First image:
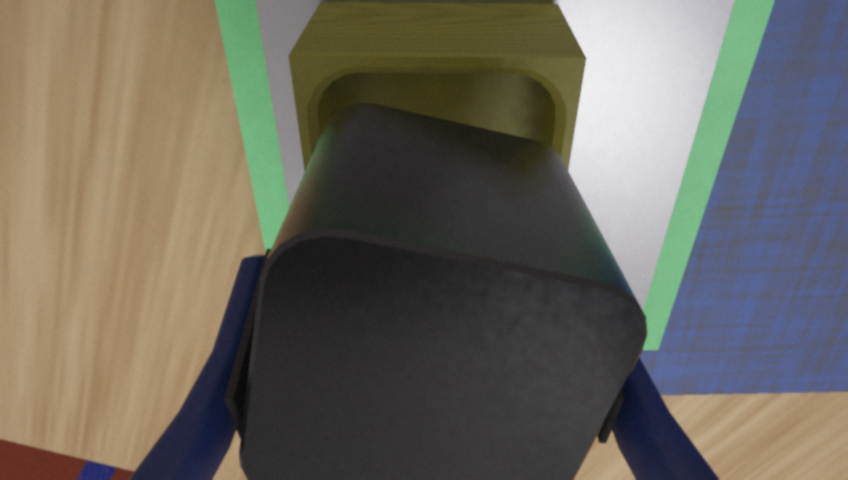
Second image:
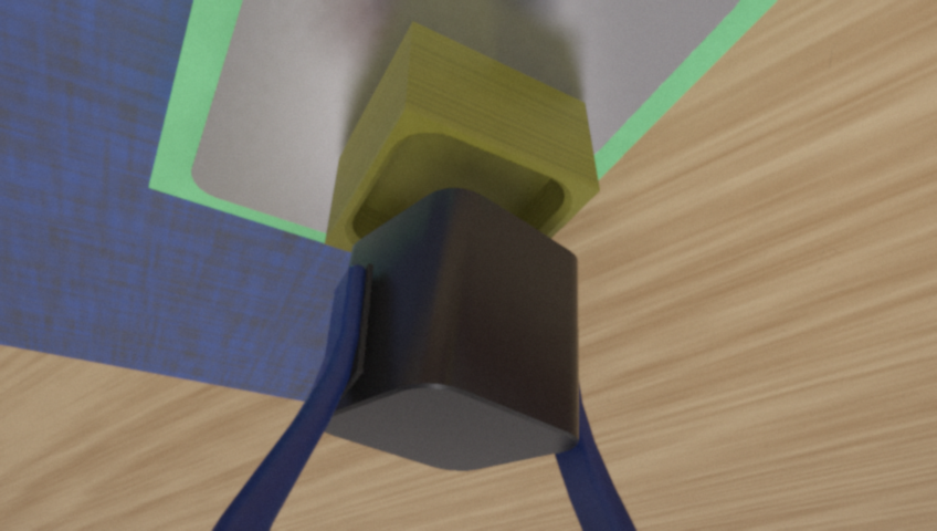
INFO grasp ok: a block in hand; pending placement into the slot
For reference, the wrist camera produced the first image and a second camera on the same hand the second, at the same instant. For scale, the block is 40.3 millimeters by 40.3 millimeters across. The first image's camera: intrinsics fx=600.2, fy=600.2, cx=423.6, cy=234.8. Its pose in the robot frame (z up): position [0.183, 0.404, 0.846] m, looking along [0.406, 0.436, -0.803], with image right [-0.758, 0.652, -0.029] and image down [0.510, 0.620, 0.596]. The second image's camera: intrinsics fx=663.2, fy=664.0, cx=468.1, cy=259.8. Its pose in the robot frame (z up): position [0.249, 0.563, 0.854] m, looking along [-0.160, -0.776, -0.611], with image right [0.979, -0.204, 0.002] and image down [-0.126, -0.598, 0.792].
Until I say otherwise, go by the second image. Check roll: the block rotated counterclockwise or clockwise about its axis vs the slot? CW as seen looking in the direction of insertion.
clockwise
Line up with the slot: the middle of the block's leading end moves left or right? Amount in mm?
left, 1.9 mm
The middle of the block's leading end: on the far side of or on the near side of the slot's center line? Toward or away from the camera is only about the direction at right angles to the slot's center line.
near side
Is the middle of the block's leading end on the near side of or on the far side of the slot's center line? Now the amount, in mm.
near side, 1.2 mm
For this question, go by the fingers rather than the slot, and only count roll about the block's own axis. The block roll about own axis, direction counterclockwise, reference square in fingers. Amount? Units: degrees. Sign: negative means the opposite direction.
-13
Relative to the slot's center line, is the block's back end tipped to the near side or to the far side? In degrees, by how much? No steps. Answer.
far side, 6°
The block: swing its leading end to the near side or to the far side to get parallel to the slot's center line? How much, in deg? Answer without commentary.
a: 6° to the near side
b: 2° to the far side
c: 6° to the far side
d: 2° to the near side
c
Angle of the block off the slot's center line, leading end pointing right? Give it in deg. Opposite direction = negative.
5
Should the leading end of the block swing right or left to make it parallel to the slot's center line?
left
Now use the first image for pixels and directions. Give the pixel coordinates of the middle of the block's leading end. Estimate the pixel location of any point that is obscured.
(427, 232)
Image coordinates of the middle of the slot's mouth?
(435, 184)
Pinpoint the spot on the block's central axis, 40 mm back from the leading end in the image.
(429, 404)
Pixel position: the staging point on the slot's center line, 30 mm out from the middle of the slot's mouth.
(432, 293)
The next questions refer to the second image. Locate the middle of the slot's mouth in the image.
(455, 218)
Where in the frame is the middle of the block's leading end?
(463, 256)
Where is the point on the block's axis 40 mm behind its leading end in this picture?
(445, 432)
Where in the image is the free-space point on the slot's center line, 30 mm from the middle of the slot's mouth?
(454, 327)
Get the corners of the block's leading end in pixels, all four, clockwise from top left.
(342, 251), (454, 177), (588, 262), (470, 314)
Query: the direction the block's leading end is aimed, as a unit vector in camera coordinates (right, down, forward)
[0.09, -0.84, 0.53]
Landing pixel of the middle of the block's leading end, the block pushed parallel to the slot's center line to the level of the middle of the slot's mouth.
(463, 215)
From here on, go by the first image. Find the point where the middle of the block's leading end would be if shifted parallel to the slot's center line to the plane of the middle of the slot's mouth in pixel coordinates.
(429, 193)
